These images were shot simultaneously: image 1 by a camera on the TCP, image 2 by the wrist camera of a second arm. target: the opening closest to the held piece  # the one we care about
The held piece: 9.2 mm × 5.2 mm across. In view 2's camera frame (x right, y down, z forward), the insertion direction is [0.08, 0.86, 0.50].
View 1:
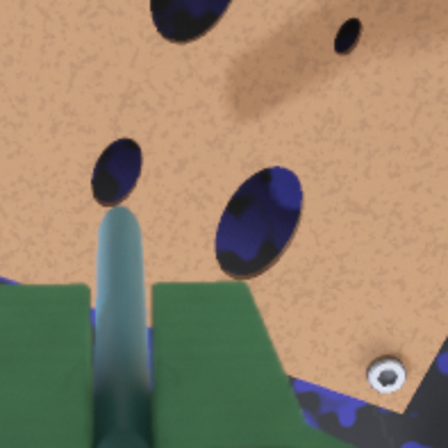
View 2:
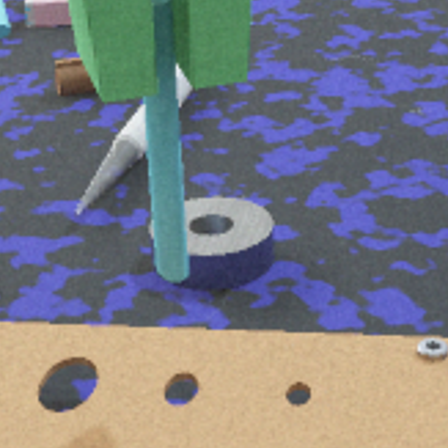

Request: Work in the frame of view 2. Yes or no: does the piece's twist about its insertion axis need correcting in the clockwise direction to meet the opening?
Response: Yes
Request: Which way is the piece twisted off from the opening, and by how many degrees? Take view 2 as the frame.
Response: Counterclockwise, 22.1°
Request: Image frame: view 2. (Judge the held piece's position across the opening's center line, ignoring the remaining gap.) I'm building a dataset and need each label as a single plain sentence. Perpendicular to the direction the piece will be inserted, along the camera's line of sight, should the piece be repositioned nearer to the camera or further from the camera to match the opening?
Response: It should be repositioned further from the camera.
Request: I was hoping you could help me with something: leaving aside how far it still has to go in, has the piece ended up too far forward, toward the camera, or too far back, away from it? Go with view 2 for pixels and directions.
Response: forward
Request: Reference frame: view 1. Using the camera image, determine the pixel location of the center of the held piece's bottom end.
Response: (119, 243)
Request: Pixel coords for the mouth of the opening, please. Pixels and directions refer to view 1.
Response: (116, 173)
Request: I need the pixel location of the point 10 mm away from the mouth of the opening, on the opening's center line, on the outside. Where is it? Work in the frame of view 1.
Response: (117, 201)
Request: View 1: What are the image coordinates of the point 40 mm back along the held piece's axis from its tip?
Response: (122, 431)
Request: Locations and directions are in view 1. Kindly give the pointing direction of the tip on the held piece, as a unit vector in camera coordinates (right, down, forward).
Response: [0.00, -0.45, 0.89]
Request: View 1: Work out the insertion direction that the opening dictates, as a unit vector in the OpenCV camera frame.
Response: [0.00, -0.45, 0.89]
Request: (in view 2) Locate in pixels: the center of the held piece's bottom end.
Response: (172, 268)
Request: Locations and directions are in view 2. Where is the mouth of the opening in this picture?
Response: (181, 388)
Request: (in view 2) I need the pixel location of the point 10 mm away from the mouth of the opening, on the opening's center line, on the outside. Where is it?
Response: (177, 341)
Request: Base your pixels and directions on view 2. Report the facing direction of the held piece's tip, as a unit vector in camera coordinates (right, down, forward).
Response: [0.08, 0.86, 0.50]
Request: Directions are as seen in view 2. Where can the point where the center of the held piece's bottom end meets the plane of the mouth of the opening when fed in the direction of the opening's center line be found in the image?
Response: (181, 392)
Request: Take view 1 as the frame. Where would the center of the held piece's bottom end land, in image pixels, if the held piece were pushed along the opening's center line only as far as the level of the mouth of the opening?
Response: (118, 166)
